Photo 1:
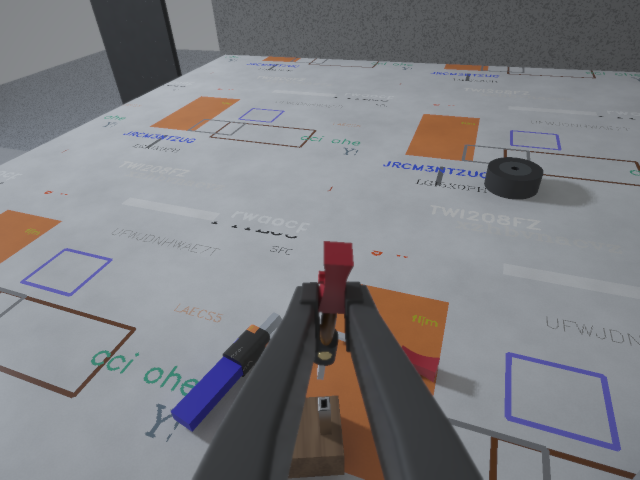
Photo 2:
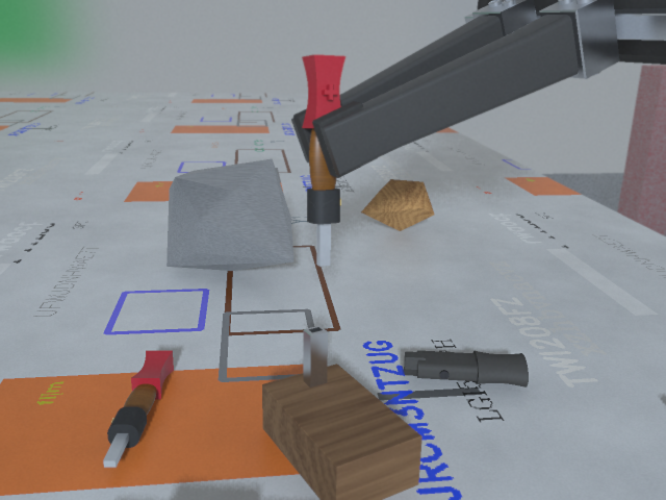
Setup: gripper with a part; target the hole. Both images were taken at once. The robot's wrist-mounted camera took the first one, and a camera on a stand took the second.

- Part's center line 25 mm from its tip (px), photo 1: (325, 338)
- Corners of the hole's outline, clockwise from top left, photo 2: (308, 329), (318, 327), (322, 330), (312, 332)
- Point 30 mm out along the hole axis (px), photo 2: (316, 249)
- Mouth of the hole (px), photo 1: (324, 403)
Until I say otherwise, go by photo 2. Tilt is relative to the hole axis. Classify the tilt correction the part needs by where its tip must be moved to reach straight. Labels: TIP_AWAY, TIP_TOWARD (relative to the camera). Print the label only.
TIP_AWAY
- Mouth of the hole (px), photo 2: (315, 329)
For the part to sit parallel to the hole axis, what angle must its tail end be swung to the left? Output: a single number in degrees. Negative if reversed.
-1
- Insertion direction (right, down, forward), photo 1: [0.05, 0.80, 0.60]
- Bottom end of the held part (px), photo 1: (320, 375)
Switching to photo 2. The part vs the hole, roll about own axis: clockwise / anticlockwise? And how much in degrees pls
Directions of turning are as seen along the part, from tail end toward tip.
Hard to tell from this view: somewhere between 16° clockwise and 12° anticlockwise. I'd look again from closer, or from another side.
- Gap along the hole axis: 24.1 mm
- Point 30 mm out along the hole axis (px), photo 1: (321, 362)
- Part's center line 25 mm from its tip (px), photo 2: (323, 191)
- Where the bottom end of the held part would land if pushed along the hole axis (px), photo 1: (322, 408)
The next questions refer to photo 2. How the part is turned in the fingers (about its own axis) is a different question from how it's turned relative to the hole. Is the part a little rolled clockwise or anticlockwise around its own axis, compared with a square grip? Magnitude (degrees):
Can't tell exactly from this view: probably between 11° clockwise and 17° anticlockwise. I'd look again from closer, or from another side.
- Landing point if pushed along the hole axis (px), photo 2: (322, 329)
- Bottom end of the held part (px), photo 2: (323, 265)
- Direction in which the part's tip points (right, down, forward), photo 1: [-0.07, 0.77, 0.63]
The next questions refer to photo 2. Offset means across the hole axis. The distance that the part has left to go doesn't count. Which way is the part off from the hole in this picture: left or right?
right
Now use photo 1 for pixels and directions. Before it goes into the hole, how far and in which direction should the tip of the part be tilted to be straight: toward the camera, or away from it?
3° toward the camera
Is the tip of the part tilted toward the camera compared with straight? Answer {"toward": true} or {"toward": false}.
{"toward": false}
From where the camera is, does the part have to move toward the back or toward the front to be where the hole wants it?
back
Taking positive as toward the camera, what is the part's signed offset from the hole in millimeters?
+2.4 mm
